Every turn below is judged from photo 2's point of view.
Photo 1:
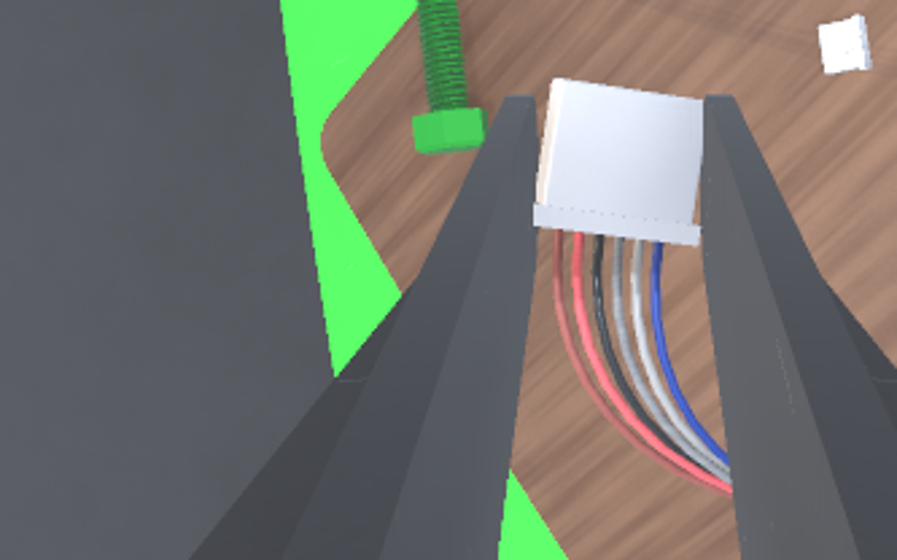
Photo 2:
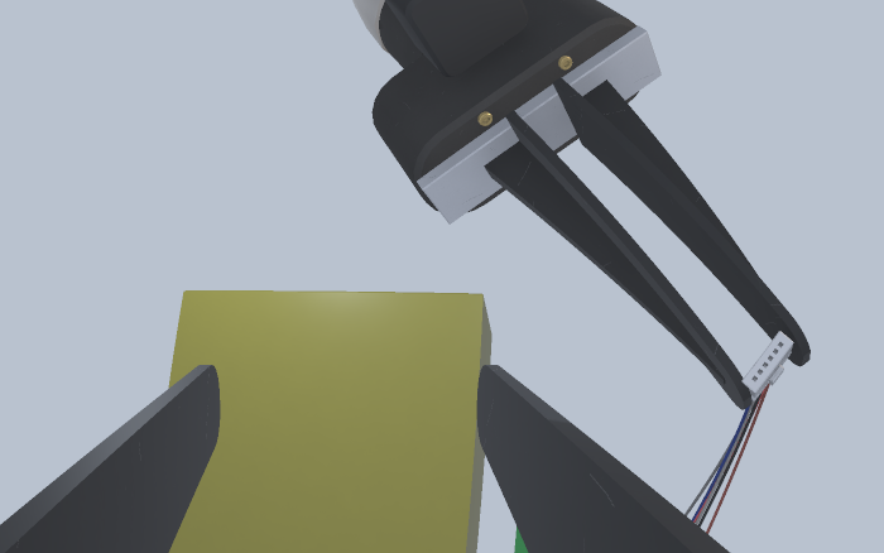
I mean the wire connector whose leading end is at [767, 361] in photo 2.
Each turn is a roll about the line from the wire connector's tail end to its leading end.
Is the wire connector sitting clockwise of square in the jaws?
No

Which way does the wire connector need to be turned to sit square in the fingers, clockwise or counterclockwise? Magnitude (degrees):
Clockwise, 14.8°
